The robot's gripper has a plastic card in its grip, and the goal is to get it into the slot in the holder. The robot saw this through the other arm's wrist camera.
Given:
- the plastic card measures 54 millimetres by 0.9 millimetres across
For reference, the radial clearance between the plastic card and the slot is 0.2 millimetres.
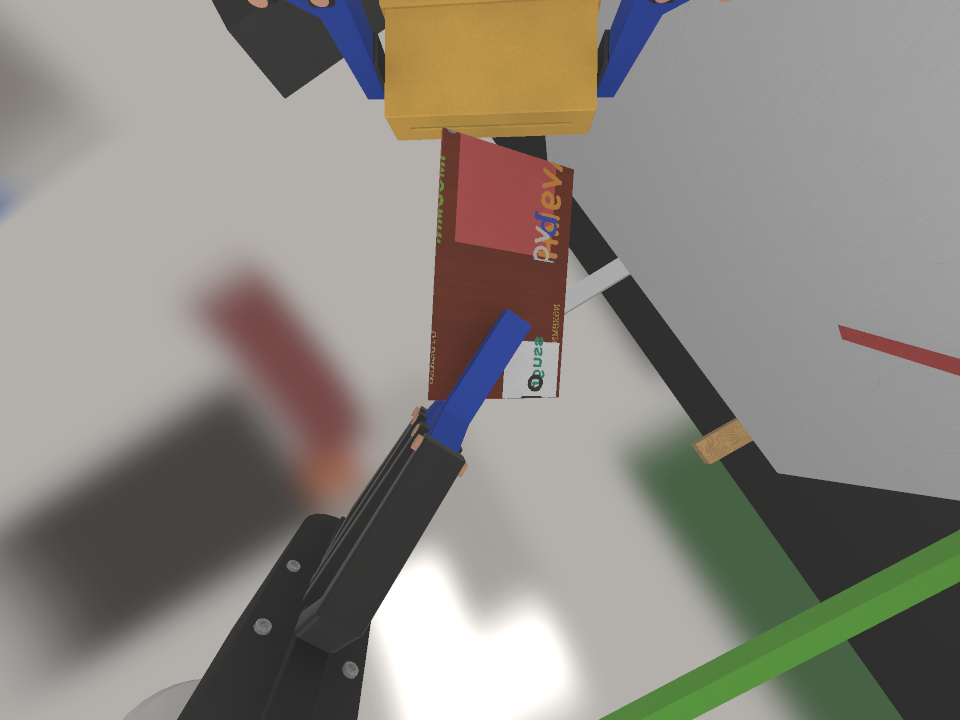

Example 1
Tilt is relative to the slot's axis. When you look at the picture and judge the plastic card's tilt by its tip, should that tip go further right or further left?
The tip should go further left.
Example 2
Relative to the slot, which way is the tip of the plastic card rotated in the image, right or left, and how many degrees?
Right, 3 degrees
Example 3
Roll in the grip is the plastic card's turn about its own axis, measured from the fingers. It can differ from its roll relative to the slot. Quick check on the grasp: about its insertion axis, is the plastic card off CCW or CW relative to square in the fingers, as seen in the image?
CW
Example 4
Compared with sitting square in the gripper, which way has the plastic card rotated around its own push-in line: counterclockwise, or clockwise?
It has rotated clockwise, by 21 degrees.
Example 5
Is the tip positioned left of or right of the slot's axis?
Right
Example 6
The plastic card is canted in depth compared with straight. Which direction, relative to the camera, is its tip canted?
Toward the camera
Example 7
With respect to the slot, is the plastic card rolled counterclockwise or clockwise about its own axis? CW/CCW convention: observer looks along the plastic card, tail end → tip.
Clockwise
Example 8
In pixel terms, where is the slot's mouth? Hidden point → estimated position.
[490, 126]
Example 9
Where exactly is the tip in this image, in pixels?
[513, 150]
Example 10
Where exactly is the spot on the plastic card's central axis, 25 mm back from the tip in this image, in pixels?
[509, 224]
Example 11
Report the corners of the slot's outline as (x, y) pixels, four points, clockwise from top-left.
[414, 128], [567, 122], [567, 124], [415, 130]
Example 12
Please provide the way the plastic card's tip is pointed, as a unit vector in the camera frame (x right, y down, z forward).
[0.06, -1.00, -0.05]
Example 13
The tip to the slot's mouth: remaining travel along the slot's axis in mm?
8.2 mm
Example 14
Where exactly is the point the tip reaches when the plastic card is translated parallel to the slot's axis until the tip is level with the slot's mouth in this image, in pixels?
[513, 126]
